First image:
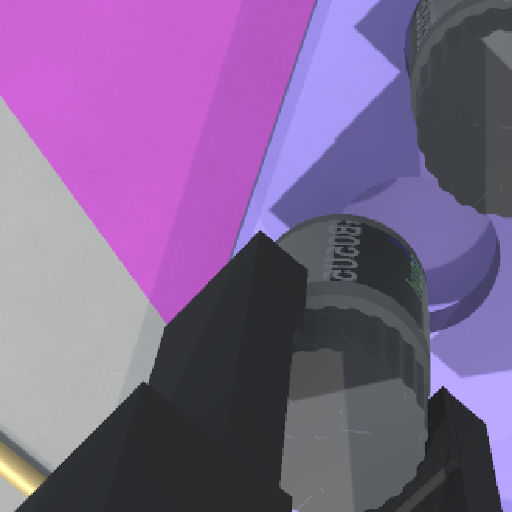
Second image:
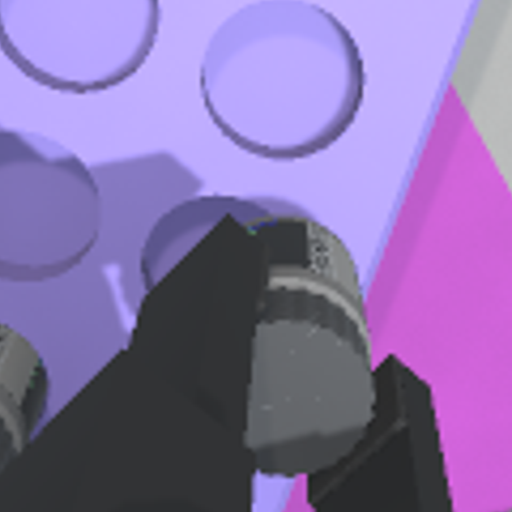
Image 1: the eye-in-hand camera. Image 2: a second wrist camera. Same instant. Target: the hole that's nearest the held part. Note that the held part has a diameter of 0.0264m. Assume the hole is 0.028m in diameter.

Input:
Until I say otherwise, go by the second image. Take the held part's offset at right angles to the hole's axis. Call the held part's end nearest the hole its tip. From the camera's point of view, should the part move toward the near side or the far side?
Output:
Toward the far side.
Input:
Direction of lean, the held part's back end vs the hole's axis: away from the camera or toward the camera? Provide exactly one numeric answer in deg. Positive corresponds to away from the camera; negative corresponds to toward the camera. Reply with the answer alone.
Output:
0.0
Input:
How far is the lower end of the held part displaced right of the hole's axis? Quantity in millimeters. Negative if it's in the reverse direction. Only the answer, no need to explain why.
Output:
11.1
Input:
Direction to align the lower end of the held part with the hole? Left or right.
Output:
Left
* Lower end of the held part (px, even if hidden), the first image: (342, 287)
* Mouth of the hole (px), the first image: (414, 257)
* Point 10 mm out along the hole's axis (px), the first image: (414, 283)
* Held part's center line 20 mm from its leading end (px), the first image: (337, 346)
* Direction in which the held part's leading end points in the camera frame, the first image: [-0.02, -0.44, 0.90]
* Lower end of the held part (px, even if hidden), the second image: (282, 282)
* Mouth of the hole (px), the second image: (219, 268)
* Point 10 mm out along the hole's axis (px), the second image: (217, 289)
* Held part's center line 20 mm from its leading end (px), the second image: (283, 328)
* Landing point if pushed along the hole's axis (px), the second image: (281, 262)
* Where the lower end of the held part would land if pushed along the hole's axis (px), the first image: (345, 262)
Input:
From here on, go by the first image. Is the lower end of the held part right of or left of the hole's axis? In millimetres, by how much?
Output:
11.2 mm left
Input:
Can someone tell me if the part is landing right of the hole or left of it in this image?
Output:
It's landing left of it.
